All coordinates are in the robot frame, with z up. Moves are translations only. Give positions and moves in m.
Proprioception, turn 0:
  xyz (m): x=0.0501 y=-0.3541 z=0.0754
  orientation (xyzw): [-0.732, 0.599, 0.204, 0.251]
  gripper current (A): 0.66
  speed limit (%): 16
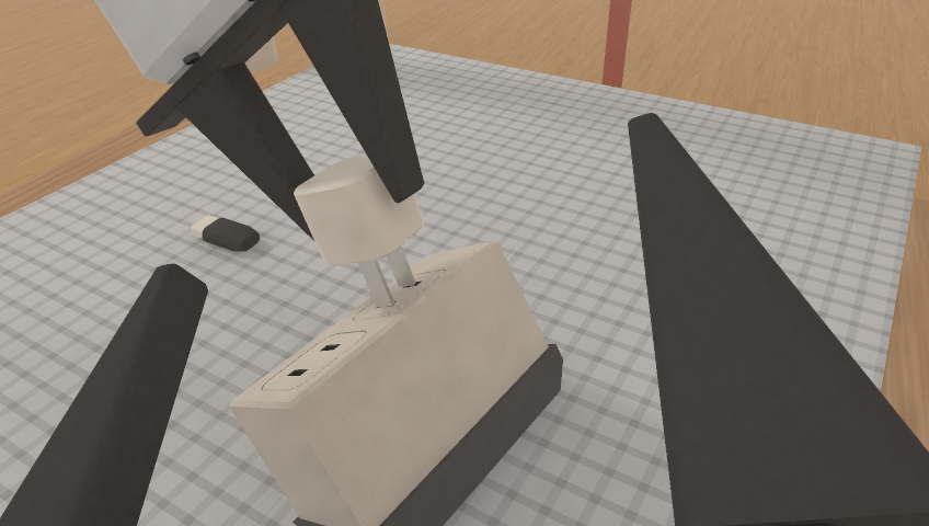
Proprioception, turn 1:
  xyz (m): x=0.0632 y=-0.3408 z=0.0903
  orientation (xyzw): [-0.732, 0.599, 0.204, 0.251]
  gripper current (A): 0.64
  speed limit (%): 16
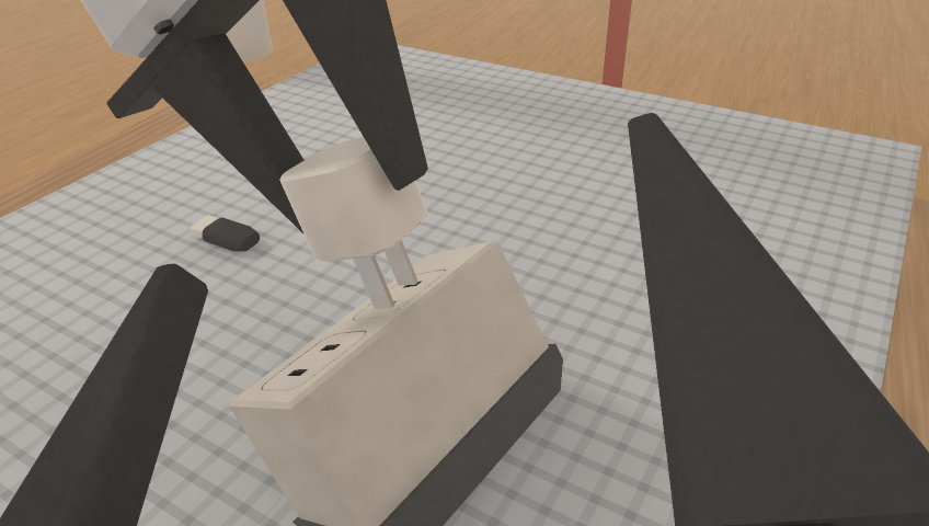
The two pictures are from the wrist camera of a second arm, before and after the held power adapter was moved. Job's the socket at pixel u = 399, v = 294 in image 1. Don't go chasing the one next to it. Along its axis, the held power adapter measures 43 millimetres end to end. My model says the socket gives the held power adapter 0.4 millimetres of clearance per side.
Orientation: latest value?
[-0.732, 0.599, 0.204, 0.251]
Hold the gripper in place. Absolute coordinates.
x=0.0632 y=-0.3408 z=0.0903
